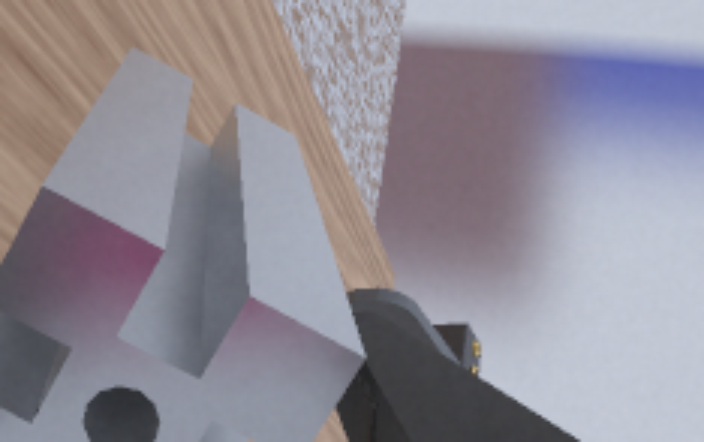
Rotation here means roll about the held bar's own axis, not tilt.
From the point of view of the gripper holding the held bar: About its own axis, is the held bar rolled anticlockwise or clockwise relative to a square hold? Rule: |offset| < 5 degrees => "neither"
Clockwise

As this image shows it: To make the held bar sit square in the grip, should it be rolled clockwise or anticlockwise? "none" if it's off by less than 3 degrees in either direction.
Anticlockwise

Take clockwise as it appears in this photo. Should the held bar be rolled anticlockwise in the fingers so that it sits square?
Yes
